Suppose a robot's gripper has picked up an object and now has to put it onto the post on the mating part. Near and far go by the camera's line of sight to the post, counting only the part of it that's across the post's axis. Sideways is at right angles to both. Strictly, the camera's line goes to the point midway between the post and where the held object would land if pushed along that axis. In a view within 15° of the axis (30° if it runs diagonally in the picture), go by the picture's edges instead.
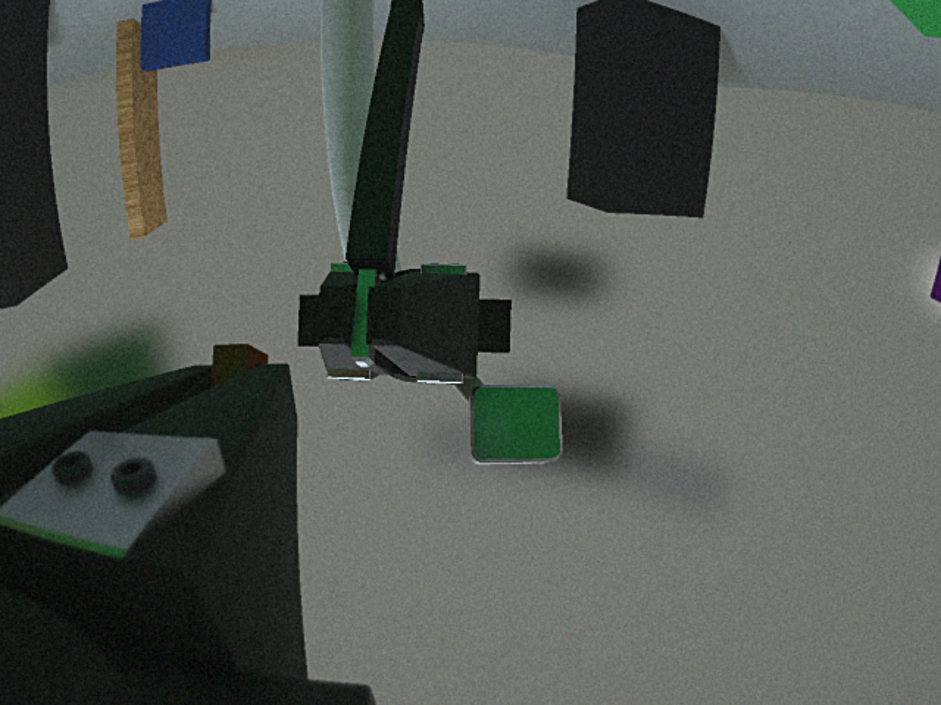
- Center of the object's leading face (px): (241, 349)
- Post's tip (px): (362, 364)
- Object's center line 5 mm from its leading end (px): (240, 370)
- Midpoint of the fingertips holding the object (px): (246, 390)
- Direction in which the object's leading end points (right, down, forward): [-0.02, -0.98, 0.21]
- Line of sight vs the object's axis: 79 degrees

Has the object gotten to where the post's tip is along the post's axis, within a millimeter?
Yes
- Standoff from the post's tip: 0.7 mm
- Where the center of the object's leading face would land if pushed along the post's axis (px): (242, 346)
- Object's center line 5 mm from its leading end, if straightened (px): (239, 370)

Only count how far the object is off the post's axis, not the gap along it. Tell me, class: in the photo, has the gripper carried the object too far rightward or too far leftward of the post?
It has carried it too far leftward.

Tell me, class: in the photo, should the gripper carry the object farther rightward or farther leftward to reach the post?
It should carry it farther rightward.

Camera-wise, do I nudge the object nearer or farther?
farther

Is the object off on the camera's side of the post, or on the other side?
the camera's side

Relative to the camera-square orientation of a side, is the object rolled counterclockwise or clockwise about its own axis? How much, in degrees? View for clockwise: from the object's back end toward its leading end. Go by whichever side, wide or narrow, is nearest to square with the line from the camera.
Counterclockwise, 27 degrees

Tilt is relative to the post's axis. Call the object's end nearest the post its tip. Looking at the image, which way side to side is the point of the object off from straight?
Left

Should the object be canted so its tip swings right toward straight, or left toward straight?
Right

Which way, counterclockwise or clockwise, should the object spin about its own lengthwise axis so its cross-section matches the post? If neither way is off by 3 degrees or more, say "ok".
ok
